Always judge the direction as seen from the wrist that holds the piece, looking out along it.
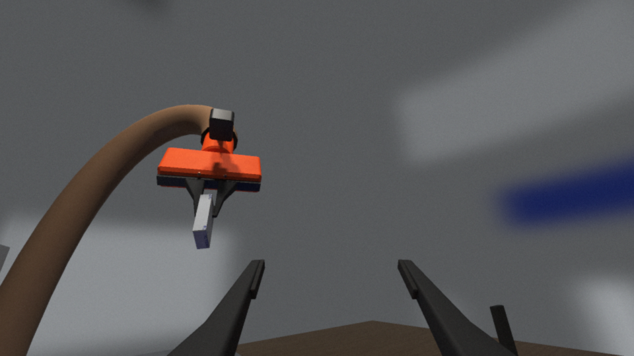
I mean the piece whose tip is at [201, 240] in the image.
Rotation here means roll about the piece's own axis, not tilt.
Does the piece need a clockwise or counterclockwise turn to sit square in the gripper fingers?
counterclockwise
